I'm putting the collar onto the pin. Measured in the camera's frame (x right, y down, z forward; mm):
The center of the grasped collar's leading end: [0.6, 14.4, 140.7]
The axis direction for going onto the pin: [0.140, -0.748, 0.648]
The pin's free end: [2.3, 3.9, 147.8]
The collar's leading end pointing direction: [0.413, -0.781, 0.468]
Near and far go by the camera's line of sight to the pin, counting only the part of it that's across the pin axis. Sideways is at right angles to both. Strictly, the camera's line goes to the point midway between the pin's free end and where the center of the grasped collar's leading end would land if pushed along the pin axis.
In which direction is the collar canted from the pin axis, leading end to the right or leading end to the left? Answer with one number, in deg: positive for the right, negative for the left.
15

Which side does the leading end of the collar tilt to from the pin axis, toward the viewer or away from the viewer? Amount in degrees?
Toward, 11°

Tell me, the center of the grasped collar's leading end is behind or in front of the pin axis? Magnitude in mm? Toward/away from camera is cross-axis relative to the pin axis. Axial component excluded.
Behind, 1.5 mm

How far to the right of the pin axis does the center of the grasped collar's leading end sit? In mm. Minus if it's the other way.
0.3
